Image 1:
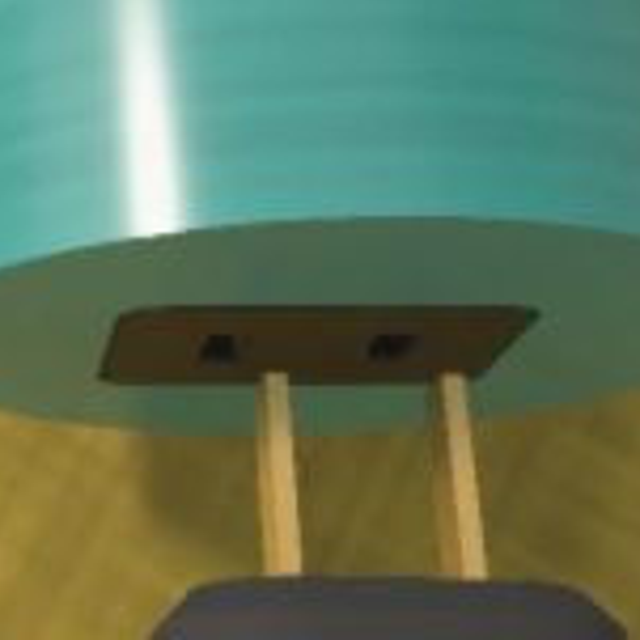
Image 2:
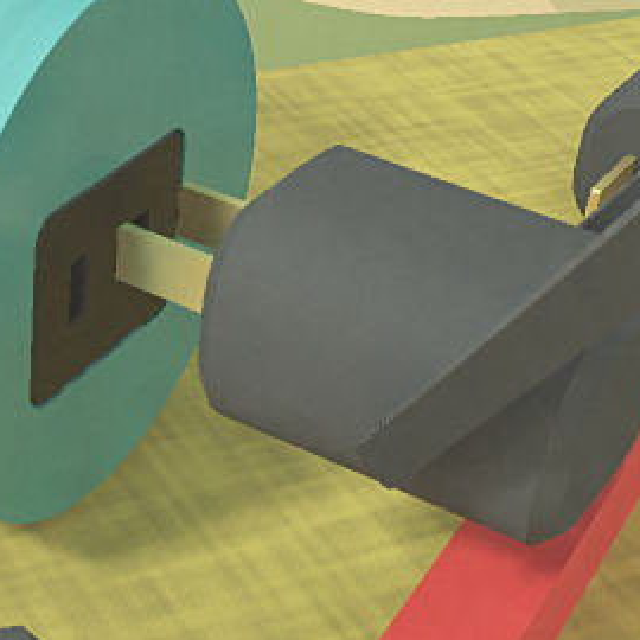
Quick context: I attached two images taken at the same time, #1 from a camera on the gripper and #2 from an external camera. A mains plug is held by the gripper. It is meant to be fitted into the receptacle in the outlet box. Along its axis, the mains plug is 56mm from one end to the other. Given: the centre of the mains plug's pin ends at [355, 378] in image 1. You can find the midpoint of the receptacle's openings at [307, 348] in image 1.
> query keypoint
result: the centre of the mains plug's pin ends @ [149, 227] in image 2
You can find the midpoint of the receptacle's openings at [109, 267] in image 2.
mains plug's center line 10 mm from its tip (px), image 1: [369, 524]
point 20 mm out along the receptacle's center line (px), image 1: [337, 635]
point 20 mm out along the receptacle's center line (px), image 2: [262, 326]
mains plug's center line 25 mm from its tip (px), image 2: [345, 303]
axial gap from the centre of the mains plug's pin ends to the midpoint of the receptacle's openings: 3 mm
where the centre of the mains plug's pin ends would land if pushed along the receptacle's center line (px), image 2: [123, 218]
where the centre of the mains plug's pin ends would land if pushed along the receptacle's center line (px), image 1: [350, 330]

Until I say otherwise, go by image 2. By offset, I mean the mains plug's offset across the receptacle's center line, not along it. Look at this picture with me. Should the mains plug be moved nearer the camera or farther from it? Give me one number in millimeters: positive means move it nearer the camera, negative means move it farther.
-1 mm

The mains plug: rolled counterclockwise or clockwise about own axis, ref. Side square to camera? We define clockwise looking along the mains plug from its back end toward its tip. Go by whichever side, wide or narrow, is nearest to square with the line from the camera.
counterclockwise

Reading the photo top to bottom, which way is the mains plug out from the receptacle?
Toward the top

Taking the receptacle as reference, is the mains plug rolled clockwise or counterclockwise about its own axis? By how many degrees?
0°

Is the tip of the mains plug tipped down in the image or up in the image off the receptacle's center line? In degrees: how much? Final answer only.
1° up

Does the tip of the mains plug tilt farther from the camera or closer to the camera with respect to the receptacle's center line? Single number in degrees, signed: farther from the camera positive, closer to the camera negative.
1
